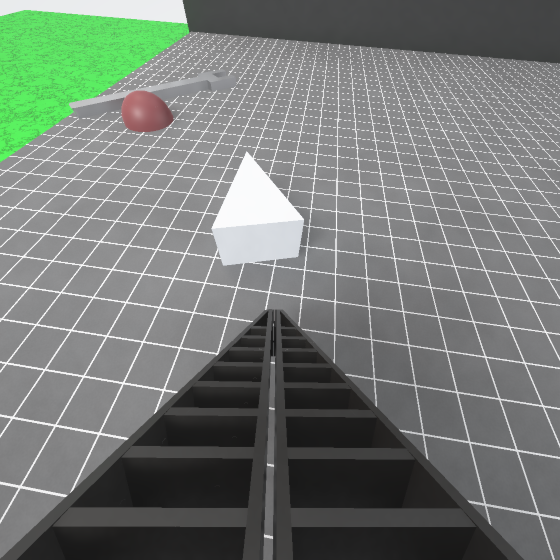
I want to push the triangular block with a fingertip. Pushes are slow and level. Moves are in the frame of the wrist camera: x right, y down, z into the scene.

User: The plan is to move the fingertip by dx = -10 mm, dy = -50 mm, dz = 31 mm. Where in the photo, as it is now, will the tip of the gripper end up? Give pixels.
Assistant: (257, 228)

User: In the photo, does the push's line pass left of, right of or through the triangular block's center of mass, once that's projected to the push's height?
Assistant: Through it

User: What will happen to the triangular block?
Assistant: It slides along with almost no turn.
